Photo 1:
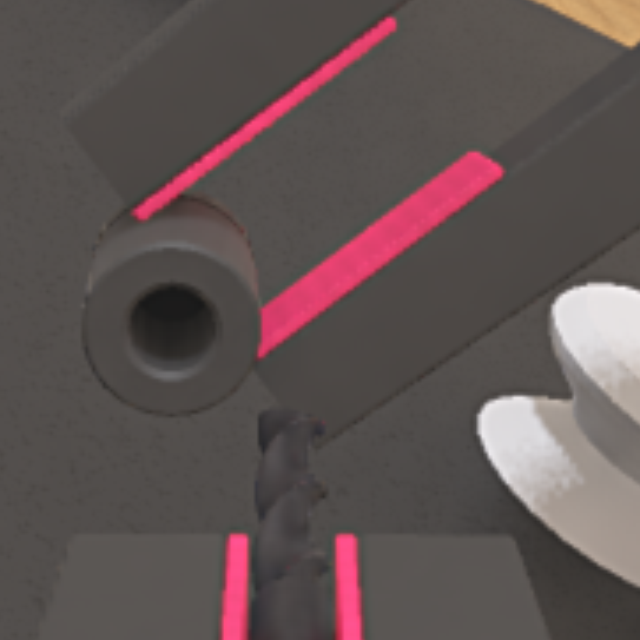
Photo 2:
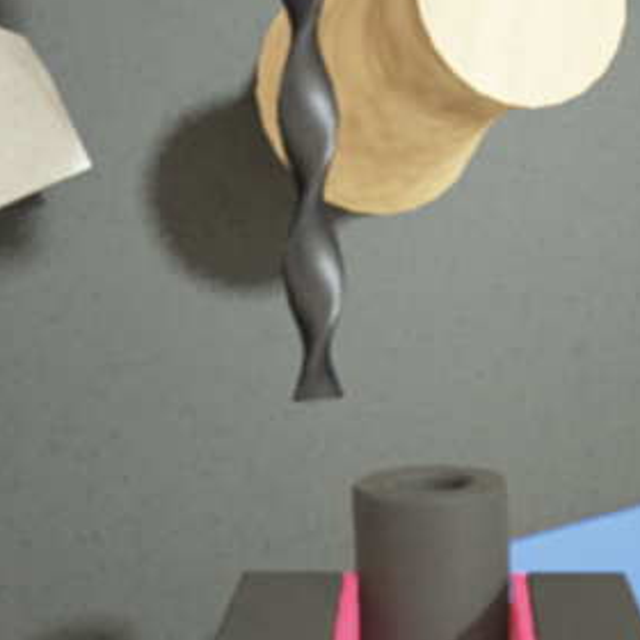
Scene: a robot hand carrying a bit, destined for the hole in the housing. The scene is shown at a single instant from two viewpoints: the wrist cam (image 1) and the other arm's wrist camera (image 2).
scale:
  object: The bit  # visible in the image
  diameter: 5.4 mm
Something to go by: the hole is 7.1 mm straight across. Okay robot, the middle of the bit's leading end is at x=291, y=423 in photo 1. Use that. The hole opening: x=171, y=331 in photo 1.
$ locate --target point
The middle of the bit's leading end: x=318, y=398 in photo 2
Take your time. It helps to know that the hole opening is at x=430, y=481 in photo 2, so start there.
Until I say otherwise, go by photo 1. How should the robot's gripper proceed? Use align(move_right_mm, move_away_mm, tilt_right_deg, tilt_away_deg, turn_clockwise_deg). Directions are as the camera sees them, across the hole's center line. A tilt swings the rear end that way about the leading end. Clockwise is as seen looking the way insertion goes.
align(-9.0, -5.7, 3, -2, 0)
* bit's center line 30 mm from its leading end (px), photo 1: x=291, y=576
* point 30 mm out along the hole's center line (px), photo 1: x=168, y=446
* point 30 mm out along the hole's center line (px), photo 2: x=423, y=147
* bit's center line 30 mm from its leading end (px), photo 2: x=305, y=43
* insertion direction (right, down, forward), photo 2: [0.02, 0.97, 0.24]
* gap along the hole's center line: 8.7 mm
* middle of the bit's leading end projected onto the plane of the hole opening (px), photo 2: x=322, y=495
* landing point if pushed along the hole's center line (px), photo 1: x=287, y=391

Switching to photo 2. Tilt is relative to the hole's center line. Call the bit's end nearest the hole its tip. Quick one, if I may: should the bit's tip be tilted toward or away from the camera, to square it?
Away

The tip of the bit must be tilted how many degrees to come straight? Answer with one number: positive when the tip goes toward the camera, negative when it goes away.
-3°
